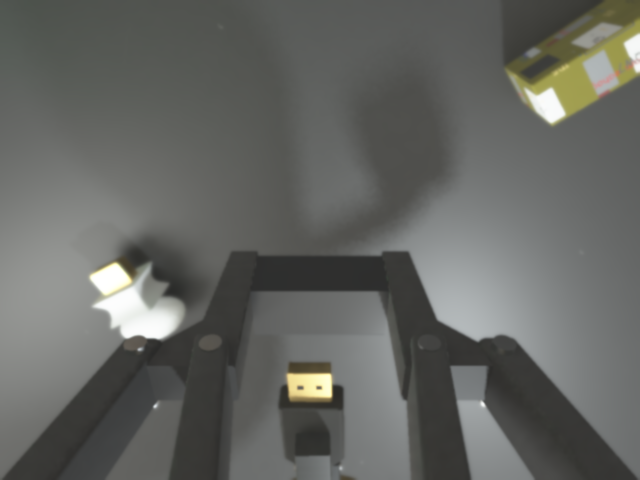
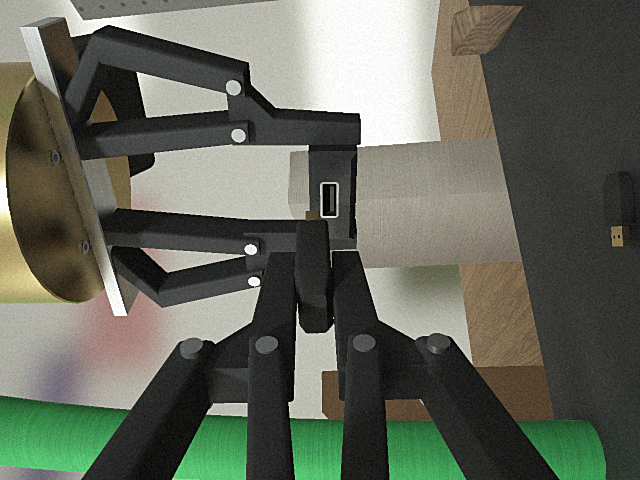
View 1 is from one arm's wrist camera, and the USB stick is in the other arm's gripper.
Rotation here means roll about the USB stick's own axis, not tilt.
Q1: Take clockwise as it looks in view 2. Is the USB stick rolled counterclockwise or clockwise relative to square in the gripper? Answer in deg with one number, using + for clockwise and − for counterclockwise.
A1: -2
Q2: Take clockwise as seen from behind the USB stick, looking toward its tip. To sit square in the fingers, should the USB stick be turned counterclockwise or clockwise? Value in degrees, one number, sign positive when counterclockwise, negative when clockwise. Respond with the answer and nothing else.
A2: -2
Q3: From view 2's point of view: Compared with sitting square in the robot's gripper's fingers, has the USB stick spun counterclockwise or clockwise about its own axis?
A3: counterclockwise
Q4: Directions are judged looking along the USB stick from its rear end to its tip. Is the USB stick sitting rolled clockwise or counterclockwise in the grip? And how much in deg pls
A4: 2 deg counterclockwise
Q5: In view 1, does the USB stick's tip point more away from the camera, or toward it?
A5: toward
